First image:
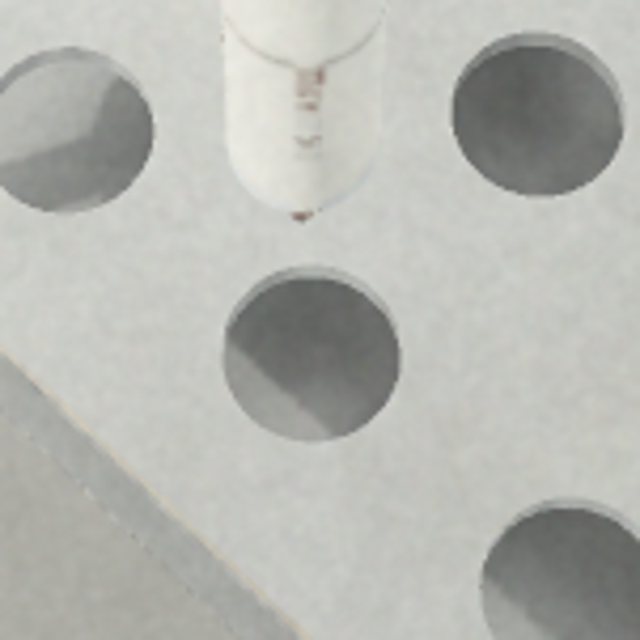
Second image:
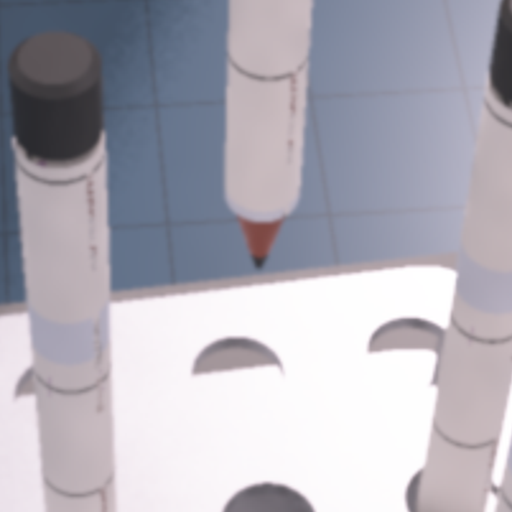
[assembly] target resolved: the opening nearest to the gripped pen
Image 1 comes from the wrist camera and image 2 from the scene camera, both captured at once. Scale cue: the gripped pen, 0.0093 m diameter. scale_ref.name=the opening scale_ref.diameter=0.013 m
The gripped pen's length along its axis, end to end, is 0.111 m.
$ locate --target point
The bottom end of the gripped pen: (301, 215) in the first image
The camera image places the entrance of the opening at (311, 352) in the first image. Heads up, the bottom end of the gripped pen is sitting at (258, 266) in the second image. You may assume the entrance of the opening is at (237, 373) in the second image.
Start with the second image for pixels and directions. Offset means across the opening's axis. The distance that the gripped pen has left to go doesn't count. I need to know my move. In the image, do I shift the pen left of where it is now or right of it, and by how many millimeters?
Left of it, 2.1 mm
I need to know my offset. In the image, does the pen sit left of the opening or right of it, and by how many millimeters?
Right of it, 2.1 mm
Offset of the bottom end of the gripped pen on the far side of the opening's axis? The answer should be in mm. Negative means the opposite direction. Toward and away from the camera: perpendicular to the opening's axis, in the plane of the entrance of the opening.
-0.6
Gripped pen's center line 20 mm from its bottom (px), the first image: (302, 110)
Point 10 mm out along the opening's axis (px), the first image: (312, 311)
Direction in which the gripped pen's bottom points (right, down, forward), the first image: [0.01, 0.47, 0.88]
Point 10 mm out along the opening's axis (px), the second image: (239, 329)
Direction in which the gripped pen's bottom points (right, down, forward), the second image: [0.01, 0.62, 0.78]
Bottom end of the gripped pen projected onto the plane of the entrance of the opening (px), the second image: (253, 377)
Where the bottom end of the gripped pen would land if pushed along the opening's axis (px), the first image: (301, 324)
